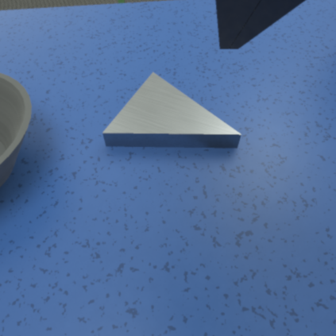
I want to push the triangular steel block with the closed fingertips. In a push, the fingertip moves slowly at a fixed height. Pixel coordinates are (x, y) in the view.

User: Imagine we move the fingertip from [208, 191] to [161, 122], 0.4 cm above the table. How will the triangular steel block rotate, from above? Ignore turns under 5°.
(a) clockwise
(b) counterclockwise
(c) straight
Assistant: c
